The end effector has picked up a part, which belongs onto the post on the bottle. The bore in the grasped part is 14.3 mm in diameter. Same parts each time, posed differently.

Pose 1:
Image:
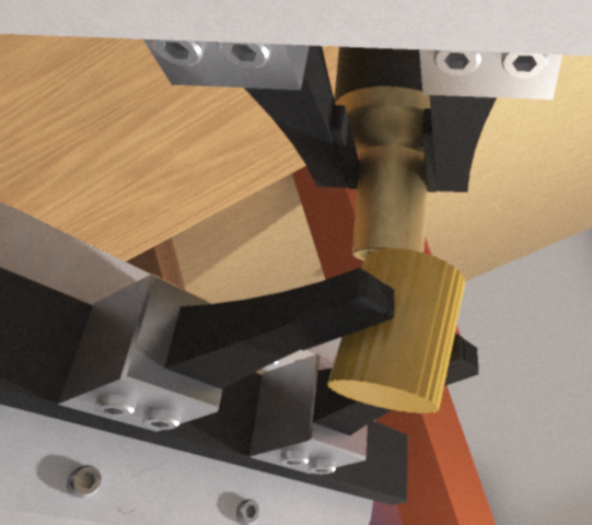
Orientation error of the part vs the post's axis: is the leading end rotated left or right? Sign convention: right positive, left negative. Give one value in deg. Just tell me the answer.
10

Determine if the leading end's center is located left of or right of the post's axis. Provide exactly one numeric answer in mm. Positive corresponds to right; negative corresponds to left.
5.0
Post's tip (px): [387, 257]
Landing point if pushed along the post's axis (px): [416, 251]

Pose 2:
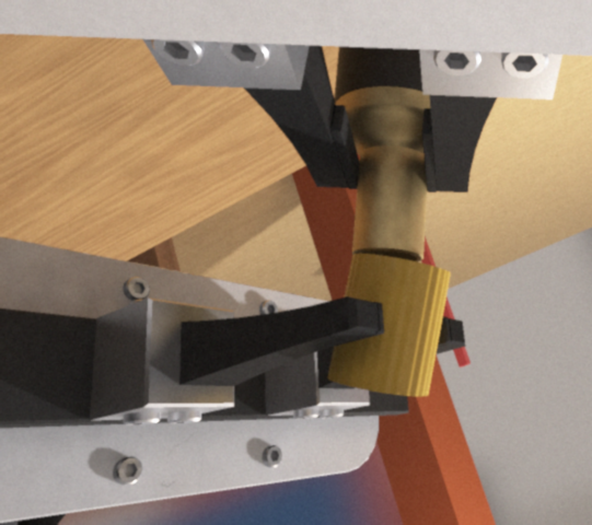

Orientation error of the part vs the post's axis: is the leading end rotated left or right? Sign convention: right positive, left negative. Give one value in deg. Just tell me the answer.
7

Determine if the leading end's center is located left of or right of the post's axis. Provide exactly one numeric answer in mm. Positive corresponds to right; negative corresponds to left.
2.7
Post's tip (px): [387, 257]
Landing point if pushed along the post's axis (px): [402, 255]

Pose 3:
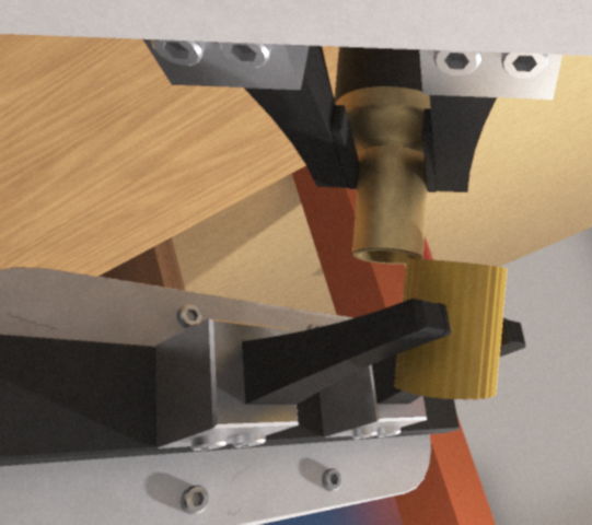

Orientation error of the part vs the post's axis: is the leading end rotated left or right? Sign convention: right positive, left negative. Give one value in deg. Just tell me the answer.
2

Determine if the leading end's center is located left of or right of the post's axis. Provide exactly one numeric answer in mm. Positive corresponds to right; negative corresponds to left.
12.5
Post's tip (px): [387, 257]
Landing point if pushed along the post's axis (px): [457, 255]

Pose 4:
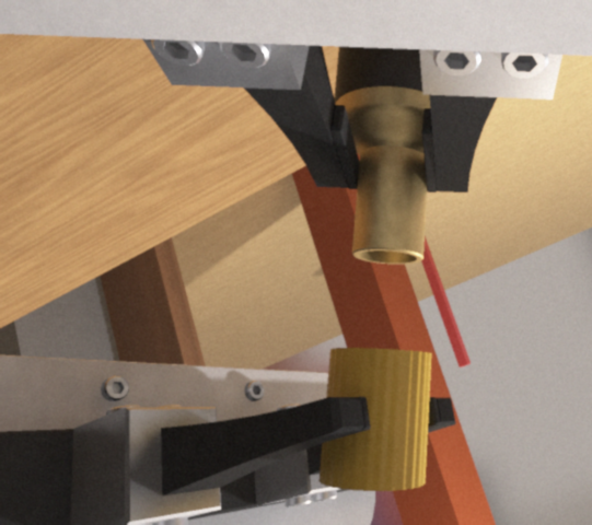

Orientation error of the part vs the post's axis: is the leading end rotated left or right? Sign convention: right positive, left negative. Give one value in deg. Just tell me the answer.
0

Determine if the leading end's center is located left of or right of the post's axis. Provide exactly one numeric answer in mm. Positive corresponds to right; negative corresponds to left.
0.0
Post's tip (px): [387, 257]
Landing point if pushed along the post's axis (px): [387, 257]

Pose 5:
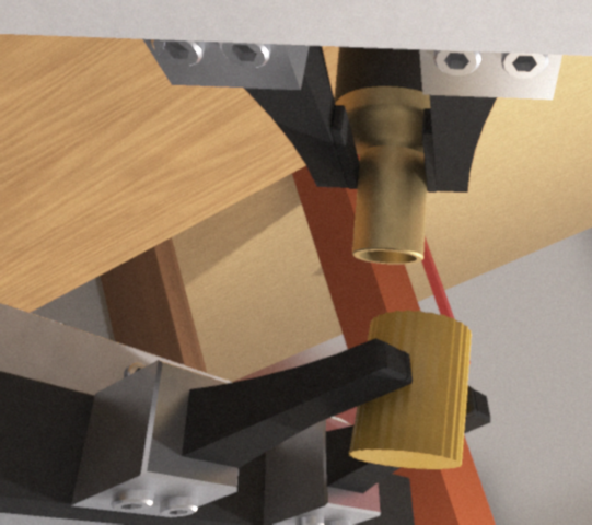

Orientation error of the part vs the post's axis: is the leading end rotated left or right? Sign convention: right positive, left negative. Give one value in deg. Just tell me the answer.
4

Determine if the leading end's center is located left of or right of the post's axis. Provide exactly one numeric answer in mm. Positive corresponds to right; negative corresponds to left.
6.8
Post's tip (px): [387, 257]
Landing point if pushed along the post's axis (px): [425, 256]

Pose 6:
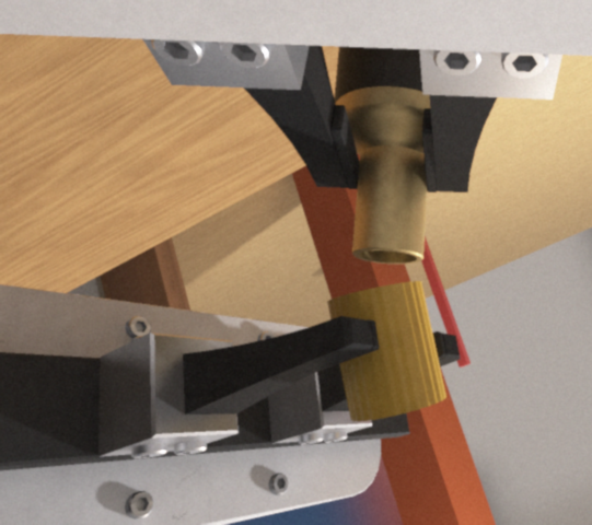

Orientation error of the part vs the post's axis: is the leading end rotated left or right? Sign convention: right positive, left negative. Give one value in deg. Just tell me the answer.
-16

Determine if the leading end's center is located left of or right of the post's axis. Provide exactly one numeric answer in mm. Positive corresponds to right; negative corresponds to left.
-2.0
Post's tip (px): [387, 257]
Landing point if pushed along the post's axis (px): [377, 260]
